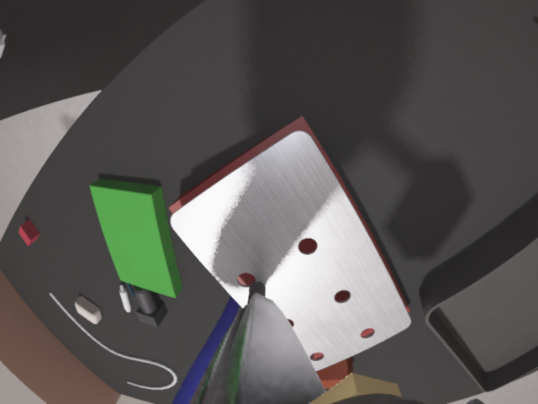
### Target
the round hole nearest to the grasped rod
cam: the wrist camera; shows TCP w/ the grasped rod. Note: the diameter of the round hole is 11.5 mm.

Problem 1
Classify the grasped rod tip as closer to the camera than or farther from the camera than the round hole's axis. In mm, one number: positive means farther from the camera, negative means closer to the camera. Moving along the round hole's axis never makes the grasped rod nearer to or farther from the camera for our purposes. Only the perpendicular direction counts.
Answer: 2.6
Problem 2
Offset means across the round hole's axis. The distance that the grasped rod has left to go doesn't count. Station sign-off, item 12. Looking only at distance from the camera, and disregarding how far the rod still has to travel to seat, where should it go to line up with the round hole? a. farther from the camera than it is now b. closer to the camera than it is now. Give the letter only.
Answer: b
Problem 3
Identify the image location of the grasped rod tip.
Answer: x=257, y=288
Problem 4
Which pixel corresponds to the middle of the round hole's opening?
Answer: x=246, y=280
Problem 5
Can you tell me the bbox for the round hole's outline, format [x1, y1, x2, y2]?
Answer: [237, 272, 255, 287]
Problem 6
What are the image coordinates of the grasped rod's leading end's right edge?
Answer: x=265, y=289
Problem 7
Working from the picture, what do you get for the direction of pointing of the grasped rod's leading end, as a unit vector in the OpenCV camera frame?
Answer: [0.02, -0.34, 0.94]
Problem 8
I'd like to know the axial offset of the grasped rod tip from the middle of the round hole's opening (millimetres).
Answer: 3.1 mm
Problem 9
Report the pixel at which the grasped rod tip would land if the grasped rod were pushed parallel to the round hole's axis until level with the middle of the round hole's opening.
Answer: x=257, y=285
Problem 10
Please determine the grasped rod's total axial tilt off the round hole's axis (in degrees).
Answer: 0.3°
